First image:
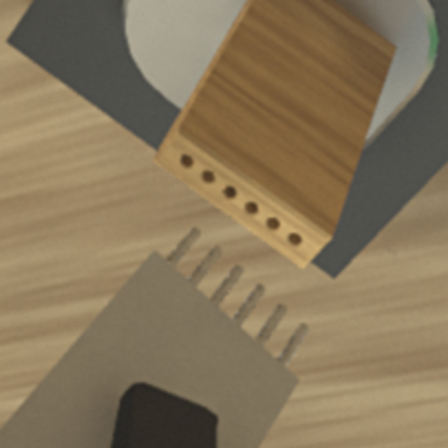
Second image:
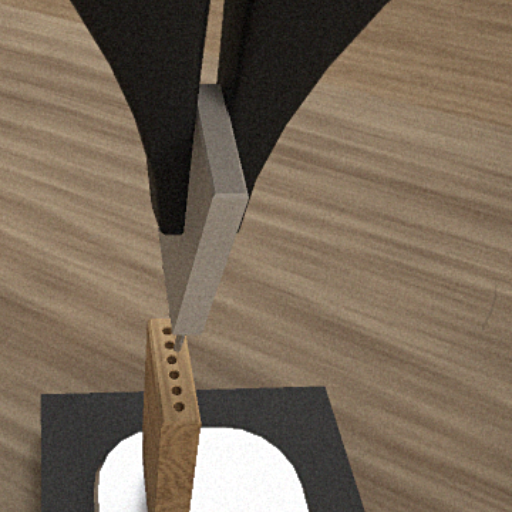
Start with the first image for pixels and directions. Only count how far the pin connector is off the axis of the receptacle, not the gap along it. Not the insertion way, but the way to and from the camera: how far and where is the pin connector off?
0.7 mm too far from the camera
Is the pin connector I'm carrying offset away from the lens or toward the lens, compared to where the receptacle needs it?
It's offset away from the lens.
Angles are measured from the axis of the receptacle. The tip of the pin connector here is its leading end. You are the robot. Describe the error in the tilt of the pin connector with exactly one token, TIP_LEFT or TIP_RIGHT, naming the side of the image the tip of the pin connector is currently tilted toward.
TIP_RIGHT
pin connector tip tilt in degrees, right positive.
10
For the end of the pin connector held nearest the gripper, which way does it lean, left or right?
left
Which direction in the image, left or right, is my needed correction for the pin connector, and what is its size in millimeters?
Left, 3.7 mm
